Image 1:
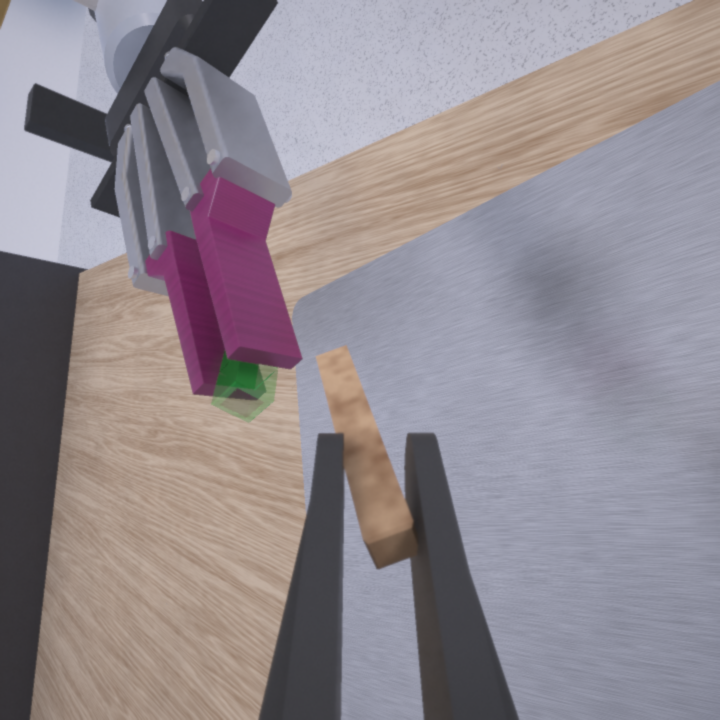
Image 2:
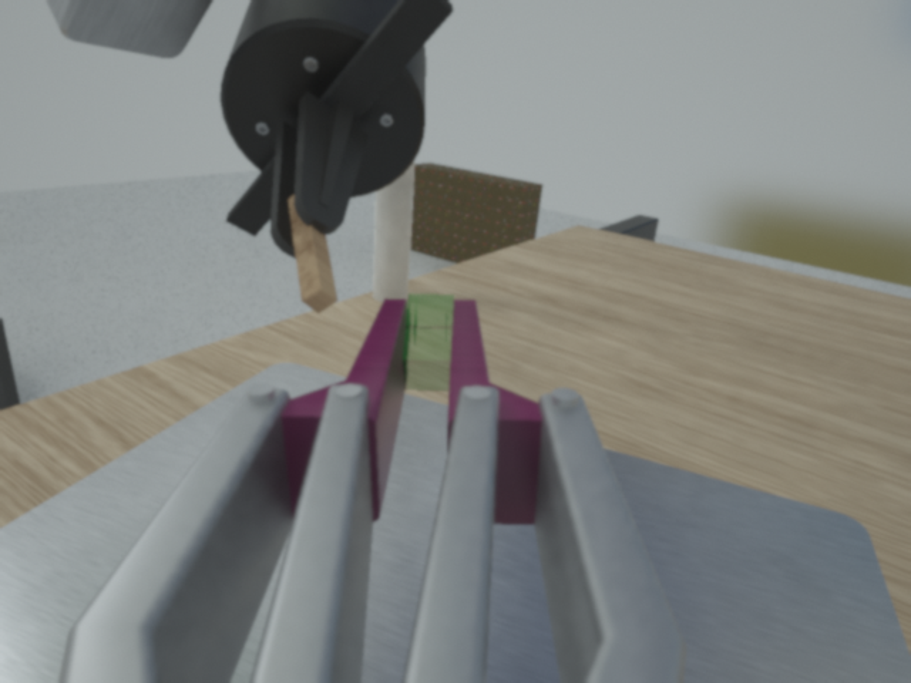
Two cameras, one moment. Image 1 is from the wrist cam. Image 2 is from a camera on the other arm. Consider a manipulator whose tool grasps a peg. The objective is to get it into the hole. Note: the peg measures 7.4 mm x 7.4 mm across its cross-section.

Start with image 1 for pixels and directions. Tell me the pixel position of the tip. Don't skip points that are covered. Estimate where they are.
(335, 362)

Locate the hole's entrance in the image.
(242, 403)

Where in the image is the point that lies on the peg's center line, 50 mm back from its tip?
(393, 543)

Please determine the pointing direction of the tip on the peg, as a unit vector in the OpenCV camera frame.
[-0.21, -0.51, 0.83]

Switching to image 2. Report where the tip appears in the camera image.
(320, 302)

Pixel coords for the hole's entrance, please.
(431, 308)

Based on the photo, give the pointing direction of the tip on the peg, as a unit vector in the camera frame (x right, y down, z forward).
[0.24, 0.73, -0.64]

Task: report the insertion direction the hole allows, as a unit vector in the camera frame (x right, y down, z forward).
[-0.02, 0.75, -0.66]

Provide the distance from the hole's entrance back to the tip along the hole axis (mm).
6.7 mm

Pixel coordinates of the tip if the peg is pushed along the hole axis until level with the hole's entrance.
(316, 319)

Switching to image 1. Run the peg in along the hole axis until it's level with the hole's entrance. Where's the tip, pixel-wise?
(335, 343)

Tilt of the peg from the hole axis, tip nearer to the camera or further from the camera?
further

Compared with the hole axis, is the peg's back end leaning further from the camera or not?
no

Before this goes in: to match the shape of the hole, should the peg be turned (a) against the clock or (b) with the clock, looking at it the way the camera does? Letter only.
a

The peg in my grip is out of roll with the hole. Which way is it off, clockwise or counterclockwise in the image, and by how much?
Clockwise, by 32°.

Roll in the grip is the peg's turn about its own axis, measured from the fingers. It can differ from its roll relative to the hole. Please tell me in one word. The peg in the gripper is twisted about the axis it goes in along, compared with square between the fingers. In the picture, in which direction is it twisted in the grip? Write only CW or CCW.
CCW

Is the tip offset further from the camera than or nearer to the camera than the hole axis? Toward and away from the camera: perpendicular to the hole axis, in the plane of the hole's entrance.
nearer

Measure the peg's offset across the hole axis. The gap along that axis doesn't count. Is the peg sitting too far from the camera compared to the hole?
No

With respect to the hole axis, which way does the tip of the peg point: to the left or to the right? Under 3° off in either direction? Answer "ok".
left

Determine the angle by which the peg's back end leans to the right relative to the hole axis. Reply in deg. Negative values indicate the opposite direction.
8

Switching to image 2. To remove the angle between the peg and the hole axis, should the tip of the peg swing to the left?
yes

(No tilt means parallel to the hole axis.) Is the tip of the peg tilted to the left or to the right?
The tip is tilted to the right.
